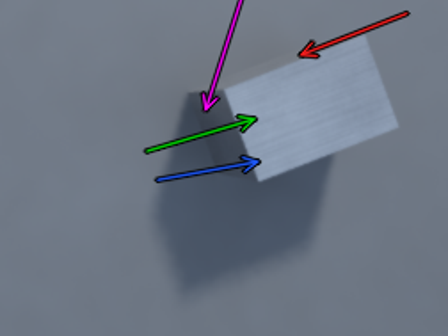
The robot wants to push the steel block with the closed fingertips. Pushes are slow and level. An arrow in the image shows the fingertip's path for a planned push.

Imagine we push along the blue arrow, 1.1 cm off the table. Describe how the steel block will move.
It slides, and turns counterclockwise by about 20° (seen from above).
